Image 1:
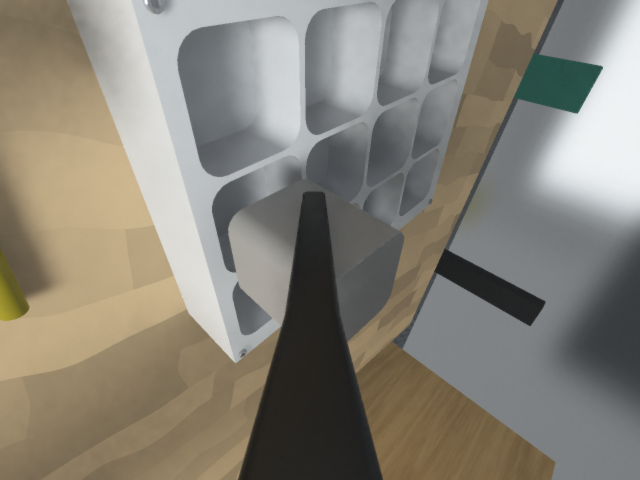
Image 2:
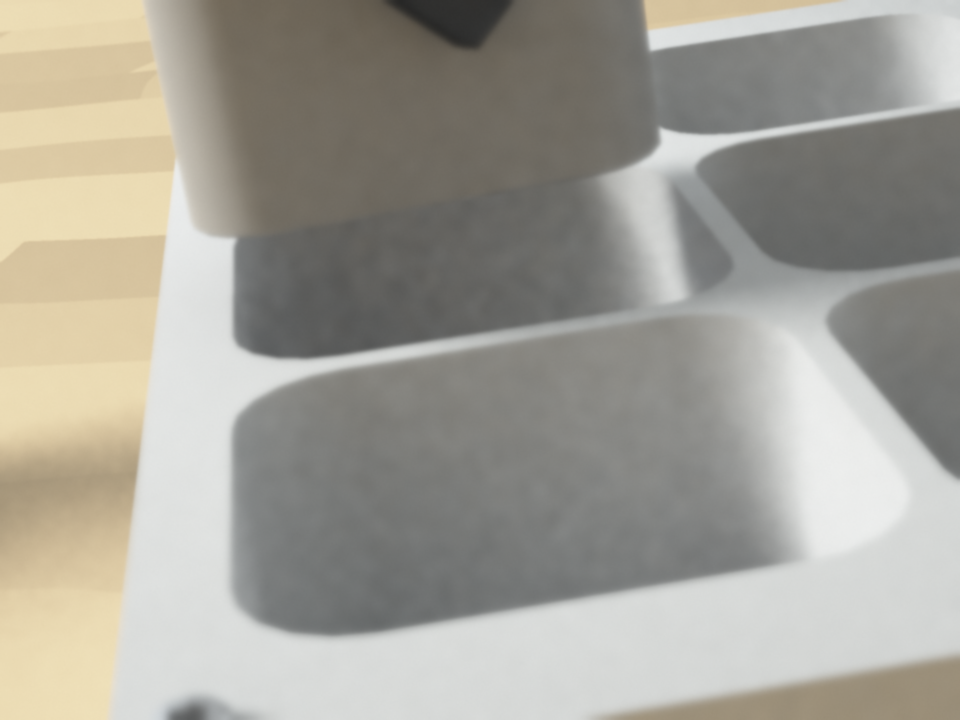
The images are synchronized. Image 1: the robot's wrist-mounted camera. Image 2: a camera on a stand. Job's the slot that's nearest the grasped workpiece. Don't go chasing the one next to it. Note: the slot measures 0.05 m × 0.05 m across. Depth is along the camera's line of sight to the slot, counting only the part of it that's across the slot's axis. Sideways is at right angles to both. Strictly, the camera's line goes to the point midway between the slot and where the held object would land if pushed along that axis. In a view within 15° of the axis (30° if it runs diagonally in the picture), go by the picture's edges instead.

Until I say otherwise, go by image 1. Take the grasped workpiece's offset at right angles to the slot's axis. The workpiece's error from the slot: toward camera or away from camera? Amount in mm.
Toward camera, 1 mm.
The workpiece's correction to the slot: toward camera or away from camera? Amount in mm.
Away from camera, 1 mm.
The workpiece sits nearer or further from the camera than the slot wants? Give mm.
Nearer, 1 mm.
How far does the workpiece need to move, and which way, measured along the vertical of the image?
4 mm toward the top
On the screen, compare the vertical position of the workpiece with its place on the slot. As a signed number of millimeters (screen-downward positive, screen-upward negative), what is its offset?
+4 mm
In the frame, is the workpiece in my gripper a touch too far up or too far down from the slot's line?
down
